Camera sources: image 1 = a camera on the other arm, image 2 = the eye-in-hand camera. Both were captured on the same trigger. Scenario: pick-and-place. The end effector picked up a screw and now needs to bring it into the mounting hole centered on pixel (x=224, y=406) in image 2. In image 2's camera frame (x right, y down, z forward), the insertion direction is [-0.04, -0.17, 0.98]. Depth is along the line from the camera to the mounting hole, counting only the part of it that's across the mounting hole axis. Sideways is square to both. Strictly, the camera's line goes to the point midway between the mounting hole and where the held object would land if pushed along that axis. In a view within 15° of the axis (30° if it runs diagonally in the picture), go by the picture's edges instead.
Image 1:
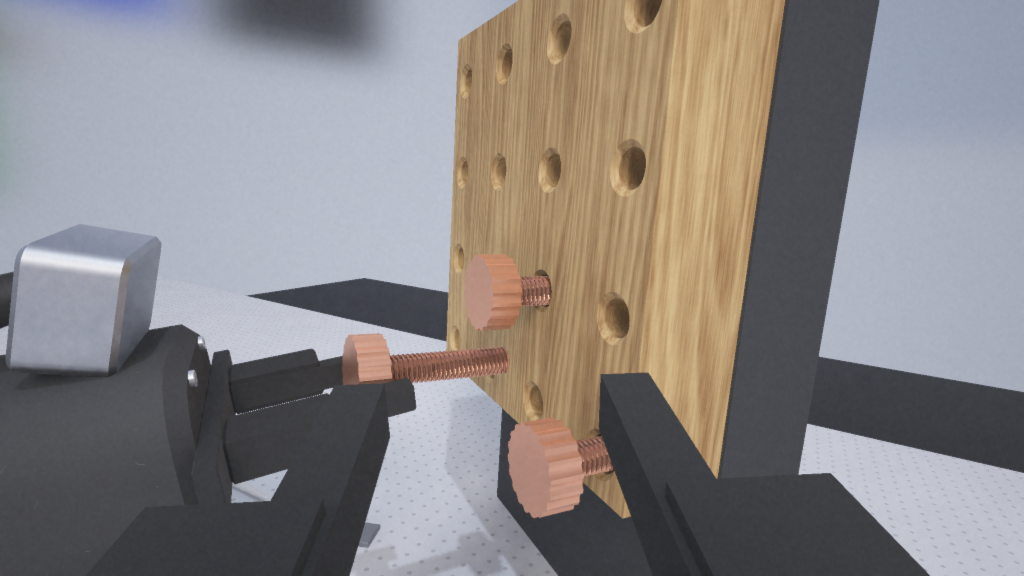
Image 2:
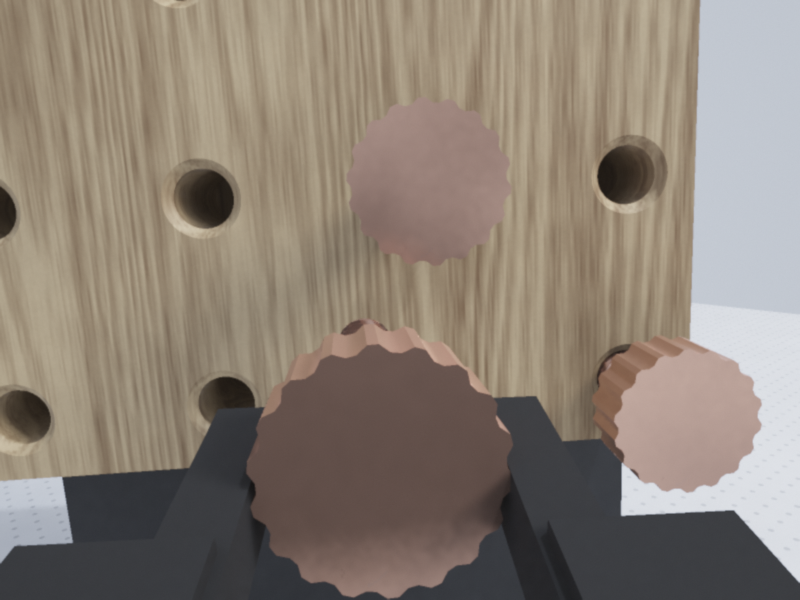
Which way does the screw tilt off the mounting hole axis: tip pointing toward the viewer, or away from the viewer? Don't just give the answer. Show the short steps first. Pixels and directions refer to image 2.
Tip at (364, 344)
50 mm back along its center line: (376, 427)
If it were straight, that would be at (358, 437)
The difference has a component of 16.4 px toward the viewer
At about 7.32 px/mm, that's 16.4 / 7.32 = 2.2 mm
Its rear end leans asin(2.2 / 50) = 3° that way, so its tip points away from the viewer
So: away
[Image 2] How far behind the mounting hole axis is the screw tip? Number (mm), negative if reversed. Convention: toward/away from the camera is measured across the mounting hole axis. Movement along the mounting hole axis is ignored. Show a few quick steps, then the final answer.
Image 2: tip at (364, 344), mounting hole at (224, 406)
Image 1: tip at (503, 360), mounting hole at (487, 366)
Let g be the gap along the axis, d the offset away from image 2's camera, and s the offset to the right in image 2
s ≈ 22.3 mm
In image 2 it looks -26.4 mm out along the axis: 0.41 g + 0.9 d - 0.17 s = -26.4
In image 1 it looks -7.1 mm out along the axis: 0.92 g + 0.3 d - 0.26 s = -7.1
Solving: g = 8.0 mm, d = -28.7 mm
So: -28.7
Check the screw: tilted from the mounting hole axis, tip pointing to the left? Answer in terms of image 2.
yes
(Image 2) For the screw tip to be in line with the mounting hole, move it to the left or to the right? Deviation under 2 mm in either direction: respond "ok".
left
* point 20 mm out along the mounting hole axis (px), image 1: (449, 369)
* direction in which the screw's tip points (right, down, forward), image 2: [-0.09, -0.14, 0.99]
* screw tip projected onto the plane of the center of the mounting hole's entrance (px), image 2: (365, 335)
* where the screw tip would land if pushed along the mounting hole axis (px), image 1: (520, 358)
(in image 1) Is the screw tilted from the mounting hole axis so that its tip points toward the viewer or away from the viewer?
away
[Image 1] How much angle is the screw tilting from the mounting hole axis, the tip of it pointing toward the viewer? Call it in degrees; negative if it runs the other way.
-3
